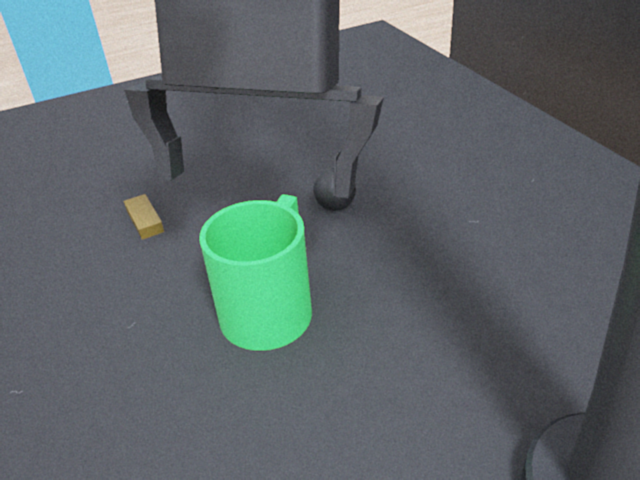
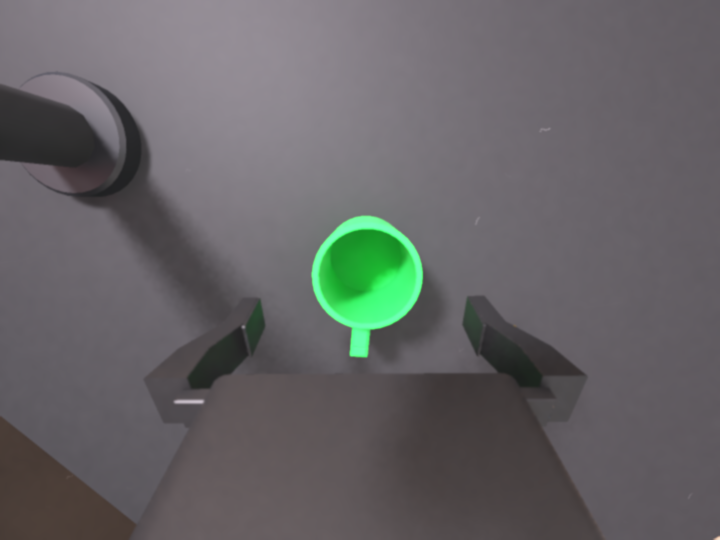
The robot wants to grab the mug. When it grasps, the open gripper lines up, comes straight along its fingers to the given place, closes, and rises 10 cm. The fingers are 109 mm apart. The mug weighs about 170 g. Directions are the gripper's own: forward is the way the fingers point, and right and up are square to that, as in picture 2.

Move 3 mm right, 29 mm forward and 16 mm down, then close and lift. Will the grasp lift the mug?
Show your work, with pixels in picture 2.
Open fingertips: [284, 305] and [451, 304]
Their height above the table: 78 mm
Way in: clear.
The fingers overlap it by 4 mm from their tips.
They meet a corner or a slope.
That's too steep for friction to hold.
Answer: No.

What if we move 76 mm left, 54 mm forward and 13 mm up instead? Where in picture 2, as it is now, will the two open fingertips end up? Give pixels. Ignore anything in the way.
[171, 251] and [330, 249]

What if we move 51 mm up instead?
[246, 221] and [480, 218]
